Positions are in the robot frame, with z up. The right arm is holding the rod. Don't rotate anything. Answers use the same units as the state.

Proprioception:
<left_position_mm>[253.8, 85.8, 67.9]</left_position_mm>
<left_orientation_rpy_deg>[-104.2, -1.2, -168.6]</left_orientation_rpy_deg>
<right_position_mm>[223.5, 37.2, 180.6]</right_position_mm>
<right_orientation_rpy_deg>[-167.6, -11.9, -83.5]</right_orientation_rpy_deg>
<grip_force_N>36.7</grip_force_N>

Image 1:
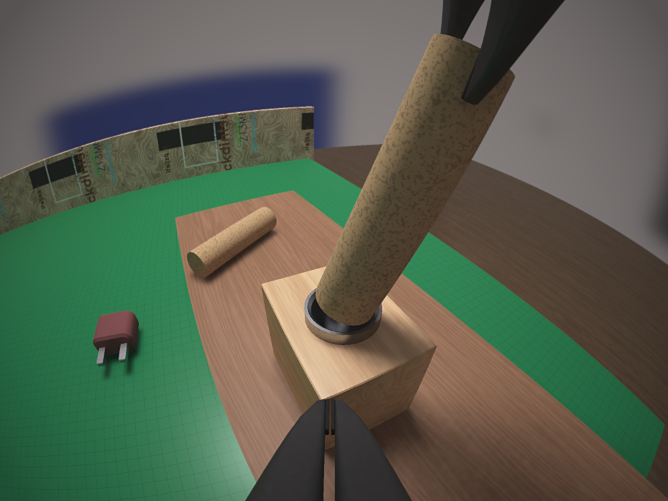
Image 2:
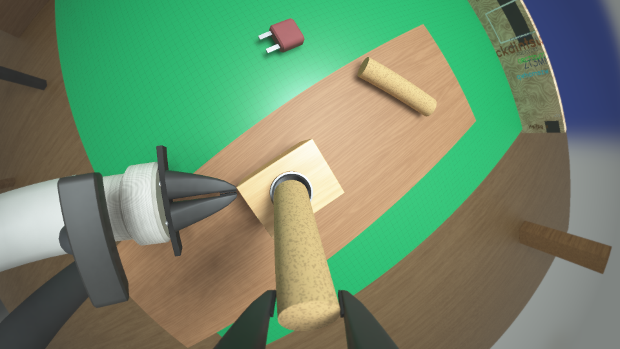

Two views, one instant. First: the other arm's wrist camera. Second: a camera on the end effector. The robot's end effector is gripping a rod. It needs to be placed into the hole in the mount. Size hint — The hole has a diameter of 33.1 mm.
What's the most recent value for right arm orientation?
[-167.6, -11.9, -83.5]
